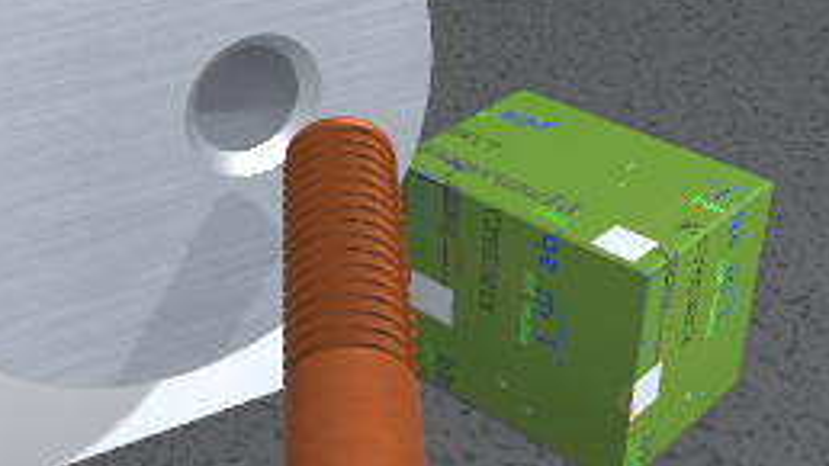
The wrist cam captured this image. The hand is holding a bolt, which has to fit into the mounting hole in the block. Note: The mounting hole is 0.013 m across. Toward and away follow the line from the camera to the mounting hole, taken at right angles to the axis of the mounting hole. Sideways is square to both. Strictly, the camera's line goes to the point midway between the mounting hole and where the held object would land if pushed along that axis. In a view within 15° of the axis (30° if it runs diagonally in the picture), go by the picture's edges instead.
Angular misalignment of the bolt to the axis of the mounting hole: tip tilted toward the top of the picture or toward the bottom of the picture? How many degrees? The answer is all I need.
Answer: up, 28 degrees

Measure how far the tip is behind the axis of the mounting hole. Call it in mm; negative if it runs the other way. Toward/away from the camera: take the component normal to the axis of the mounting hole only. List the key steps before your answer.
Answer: Tip at (339, 158), mounting hole at (255, 106)
Gap along the axis ≈ 12.7 mm
Pushed straight in, it lands at (282, 109)
Its miss has a component of 23.2 px away from the viewer
Scale that way ≈ 7.23 px/mm
Offset = 23.2 / 7.23 = 3.2 mm
So: +3.2

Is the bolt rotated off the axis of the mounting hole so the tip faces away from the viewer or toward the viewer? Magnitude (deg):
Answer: away, 11 degrees

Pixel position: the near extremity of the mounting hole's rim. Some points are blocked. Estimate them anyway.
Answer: (218, 74)

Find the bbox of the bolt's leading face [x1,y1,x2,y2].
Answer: [284, 115, 394, 199]

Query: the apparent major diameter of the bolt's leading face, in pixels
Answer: 111 px

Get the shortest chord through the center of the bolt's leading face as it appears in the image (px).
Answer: 84 px

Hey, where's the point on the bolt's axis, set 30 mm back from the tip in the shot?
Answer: (350, 379)

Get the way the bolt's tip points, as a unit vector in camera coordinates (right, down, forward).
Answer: [0.00, -0.65, 0.76]

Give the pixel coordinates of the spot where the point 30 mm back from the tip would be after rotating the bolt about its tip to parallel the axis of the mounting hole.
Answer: (512, 305)
